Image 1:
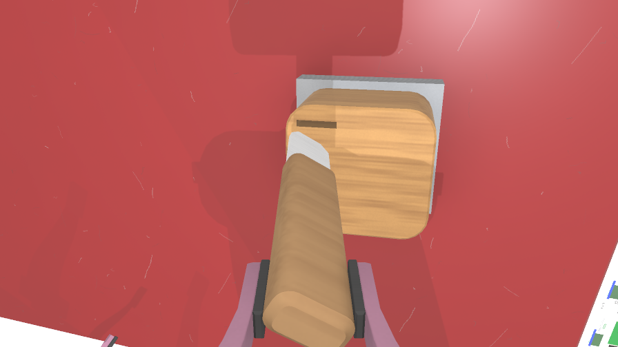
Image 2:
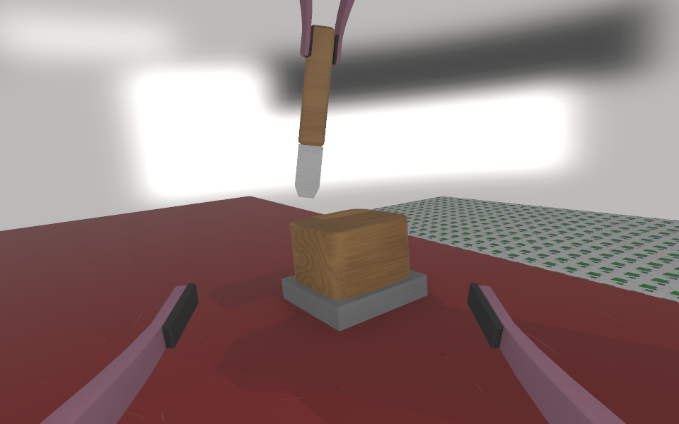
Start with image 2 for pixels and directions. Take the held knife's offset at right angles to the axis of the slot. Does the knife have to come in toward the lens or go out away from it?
out
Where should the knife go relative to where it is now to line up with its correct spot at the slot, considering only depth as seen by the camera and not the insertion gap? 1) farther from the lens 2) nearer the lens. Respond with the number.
1
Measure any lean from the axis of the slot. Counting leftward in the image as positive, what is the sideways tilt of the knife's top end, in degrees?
-11°
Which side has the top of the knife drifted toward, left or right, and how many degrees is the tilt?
Right, 11°
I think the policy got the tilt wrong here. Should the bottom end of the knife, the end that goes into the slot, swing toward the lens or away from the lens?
away
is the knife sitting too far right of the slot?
yes
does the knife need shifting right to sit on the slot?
no
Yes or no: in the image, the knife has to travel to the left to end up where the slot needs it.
Yes
